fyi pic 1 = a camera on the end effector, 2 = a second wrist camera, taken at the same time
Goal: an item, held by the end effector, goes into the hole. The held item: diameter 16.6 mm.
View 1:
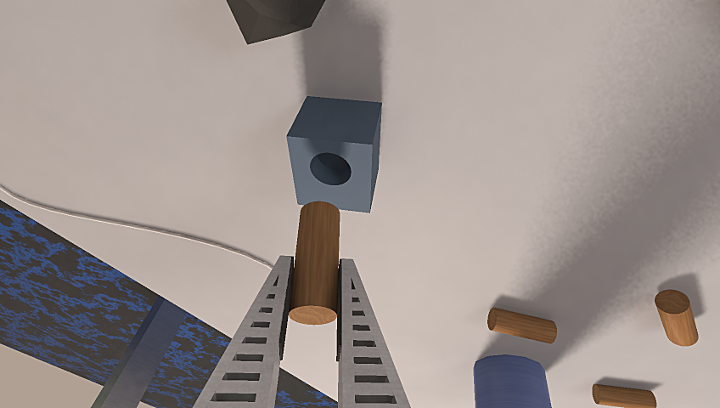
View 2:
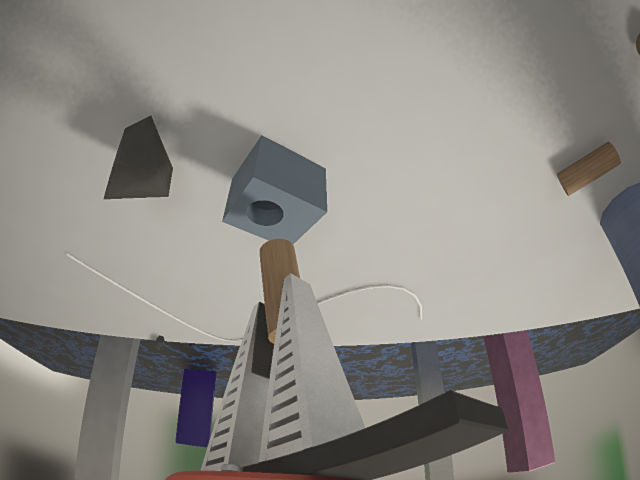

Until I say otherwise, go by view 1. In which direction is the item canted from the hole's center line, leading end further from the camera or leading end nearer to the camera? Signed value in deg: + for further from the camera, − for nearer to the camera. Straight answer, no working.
-2

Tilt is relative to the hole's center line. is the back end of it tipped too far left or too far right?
right

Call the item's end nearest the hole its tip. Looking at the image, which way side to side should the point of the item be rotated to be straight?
Right

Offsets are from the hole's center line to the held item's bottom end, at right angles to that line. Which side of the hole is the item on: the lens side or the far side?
the far side

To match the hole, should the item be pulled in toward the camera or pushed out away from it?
Pulled in

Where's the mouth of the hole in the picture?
[330, 169]

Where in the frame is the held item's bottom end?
[320, 213]

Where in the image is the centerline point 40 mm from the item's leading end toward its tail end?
[313, 304]

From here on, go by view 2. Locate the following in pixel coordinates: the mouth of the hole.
[264, 213]

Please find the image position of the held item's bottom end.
[277, 251]

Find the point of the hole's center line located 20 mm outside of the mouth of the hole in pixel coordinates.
[260, 246]

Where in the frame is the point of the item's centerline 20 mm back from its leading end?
[282, 285]

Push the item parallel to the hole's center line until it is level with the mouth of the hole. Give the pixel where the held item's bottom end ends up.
[279, 221]

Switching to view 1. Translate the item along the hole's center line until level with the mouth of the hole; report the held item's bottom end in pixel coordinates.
[329, 184]

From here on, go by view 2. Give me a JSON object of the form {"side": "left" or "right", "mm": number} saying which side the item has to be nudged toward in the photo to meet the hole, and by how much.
{"side": "left", "mm": 7.6}
